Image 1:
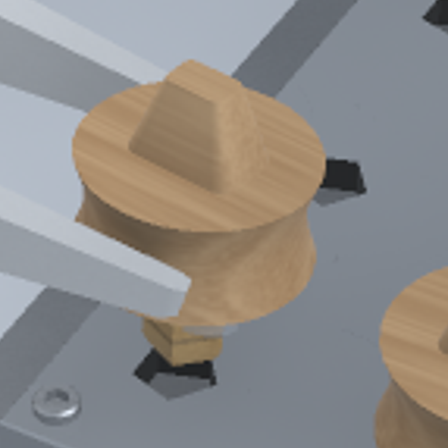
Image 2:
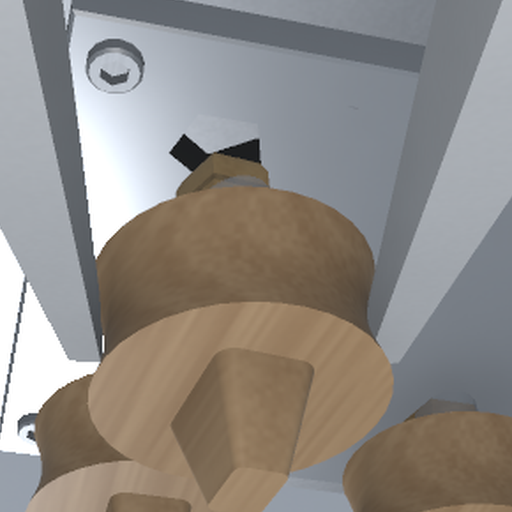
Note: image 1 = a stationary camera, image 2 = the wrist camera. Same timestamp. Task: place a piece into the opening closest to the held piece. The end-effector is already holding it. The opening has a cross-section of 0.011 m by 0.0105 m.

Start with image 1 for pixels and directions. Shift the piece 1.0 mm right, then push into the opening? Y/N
No. That move goes the wrong way. Swing the piece's tail end 3 degrees left and 2 degrees towards the camera, pivoting on its tip. Twist it 9 degrees counterclockwise, as seen from its tail end. Move the piece 1.0 mm left. Then slide it straight in.
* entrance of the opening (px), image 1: (176, 369)
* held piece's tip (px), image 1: (185, 343)
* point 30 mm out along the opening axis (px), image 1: (177, 188)
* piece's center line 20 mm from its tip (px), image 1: (193, 219)
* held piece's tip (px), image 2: (224, 181)
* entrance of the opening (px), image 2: (218, 149)
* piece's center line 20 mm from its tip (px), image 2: (234, 319)
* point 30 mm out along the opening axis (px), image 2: (219, 352)
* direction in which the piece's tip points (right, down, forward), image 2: [-0.05, -0.79, 0.61]
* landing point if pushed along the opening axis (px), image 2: (224, 155)
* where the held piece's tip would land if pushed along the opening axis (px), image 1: (184, 367)
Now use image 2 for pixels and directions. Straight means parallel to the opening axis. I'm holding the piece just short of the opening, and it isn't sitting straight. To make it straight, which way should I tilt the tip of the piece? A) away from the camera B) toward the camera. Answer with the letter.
A
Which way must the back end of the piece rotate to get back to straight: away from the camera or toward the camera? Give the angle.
Toward the camera, 2°
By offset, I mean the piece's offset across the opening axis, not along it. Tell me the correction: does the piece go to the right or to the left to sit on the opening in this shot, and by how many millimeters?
To the left, 0.6 millimeters
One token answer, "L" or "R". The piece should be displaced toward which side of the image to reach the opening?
L
